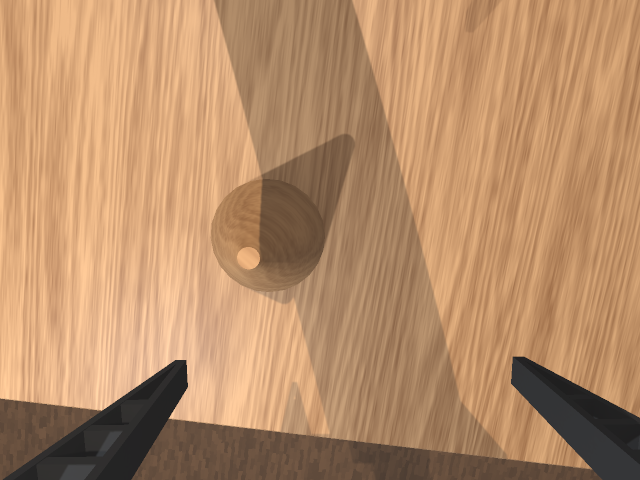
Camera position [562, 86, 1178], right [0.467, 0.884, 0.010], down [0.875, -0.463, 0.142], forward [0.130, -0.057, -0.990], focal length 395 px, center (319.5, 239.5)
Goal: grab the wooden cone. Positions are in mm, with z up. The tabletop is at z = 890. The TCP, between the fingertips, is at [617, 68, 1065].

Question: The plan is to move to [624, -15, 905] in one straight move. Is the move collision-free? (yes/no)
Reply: yes

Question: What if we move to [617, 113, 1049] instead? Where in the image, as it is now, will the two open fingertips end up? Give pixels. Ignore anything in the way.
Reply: [318, 292] and [611, 289]

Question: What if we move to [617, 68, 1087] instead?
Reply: [157, 417] and [556, 412]

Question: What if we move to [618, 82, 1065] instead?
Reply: [228, 355] and [555, 351]

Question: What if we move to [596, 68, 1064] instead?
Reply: [152, 313] and [482, 310]
